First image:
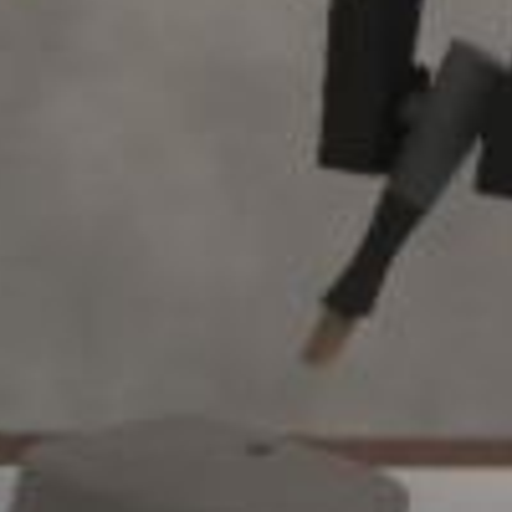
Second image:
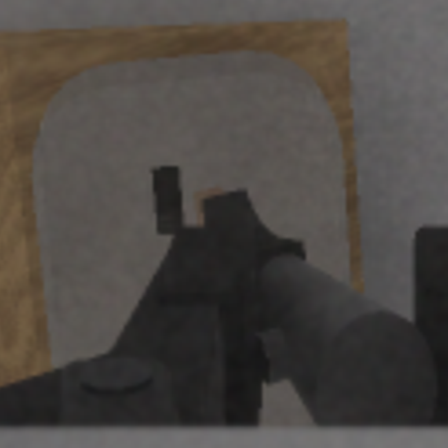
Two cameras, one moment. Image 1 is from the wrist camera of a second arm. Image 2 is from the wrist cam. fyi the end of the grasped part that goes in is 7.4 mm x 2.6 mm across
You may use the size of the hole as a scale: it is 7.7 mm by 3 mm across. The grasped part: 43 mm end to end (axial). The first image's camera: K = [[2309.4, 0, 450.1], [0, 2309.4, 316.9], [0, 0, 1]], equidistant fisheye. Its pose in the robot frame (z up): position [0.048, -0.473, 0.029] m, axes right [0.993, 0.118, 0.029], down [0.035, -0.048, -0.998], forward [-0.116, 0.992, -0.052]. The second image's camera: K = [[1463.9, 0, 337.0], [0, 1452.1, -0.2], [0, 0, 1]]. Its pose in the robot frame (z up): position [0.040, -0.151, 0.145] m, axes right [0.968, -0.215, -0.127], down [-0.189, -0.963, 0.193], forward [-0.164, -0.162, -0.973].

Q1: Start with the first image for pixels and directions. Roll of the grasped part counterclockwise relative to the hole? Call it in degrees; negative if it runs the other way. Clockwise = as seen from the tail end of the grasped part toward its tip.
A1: 3
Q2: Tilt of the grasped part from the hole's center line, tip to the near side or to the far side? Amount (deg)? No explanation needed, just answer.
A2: 5 deg to the far side
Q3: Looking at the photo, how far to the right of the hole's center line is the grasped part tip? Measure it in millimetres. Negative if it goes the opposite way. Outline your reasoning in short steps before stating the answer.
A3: Tip at (315, 360), hole at (256, 448)
Gap along the axis ≈ 12.5 mm
Pushed straight in, it lands at (289, 456)
Its miss has a component of 33.7 px right
Scale that way ≈ 8.07 px/mm
Offset = 33.7 / 8.07 = 4.2 mm
So: 4.2
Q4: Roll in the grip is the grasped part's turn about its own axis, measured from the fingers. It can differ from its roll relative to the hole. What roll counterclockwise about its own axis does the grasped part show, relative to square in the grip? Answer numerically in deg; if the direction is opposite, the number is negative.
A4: 7
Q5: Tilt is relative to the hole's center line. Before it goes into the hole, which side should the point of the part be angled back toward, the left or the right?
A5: It should be angled back toward the right.
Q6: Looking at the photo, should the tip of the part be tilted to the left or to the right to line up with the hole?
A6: To the right.
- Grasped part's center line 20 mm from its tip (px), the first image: (394, 221)
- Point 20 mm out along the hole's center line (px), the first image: (298, 293)
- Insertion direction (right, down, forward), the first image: [-0.27, 0.96, 0.12]
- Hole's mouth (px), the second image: (168, 200)
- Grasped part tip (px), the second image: (206, 219)
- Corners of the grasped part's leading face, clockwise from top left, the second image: (193, 194), (212, 189), (220, 243), (200, 248)
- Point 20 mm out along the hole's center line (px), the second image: (170, 265)
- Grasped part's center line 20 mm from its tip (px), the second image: (273, 286)
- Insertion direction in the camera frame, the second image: [-0.12, -0.18, 0.98]
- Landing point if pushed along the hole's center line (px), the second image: (202, 182)
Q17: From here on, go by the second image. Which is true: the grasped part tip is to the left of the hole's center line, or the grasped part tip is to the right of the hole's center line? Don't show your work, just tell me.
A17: Right
